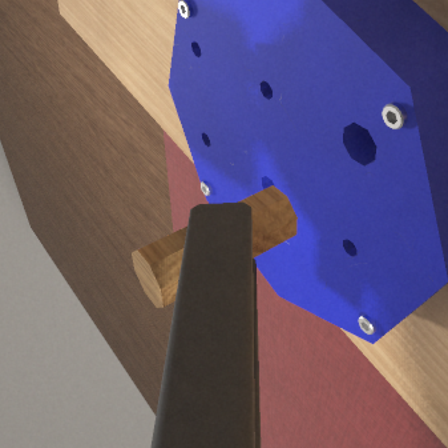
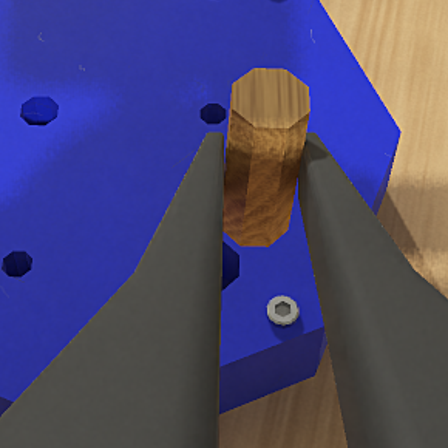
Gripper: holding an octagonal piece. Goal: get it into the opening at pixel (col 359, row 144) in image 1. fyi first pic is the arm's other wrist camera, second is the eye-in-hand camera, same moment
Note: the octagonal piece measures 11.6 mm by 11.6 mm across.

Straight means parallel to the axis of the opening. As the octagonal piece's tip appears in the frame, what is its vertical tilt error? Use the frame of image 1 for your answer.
Tip tilted down

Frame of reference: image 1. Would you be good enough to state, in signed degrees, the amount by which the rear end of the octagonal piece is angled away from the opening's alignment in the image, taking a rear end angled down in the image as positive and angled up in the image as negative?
-3°

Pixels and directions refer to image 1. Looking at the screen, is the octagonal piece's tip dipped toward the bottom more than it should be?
Yes

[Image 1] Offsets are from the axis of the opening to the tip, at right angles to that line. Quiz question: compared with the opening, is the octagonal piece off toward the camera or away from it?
Toward it

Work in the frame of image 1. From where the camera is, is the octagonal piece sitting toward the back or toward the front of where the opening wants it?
front

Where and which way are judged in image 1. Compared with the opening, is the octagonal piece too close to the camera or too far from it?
Too close
